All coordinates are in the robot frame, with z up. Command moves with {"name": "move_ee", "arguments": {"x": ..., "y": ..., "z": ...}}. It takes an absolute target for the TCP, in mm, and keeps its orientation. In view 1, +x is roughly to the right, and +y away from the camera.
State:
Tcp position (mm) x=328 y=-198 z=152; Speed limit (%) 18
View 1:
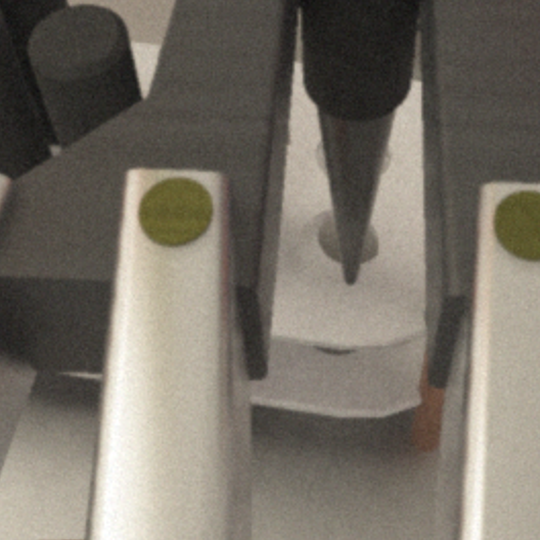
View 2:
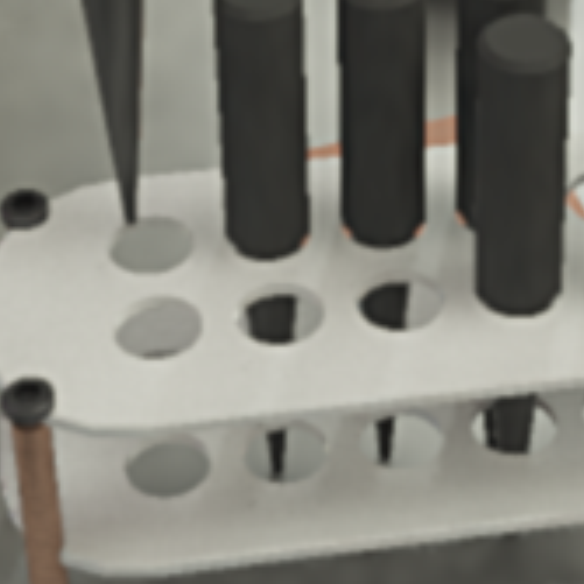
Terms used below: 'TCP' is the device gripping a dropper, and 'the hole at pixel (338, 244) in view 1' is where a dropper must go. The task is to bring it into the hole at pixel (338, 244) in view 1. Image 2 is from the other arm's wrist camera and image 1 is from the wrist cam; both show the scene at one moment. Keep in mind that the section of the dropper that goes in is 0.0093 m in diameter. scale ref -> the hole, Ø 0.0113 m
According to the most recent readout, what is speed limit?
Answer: 18%
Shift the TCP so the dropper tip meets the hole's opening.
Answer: {"name": "move_ee", "arguments": {"x": 326, "y": -193, "z": 152}}
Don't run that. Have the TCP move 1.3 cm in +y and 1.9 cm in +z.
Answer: {"name": "move_ee", "arguments": {"x": 328, "y": -185, "z": 171}}
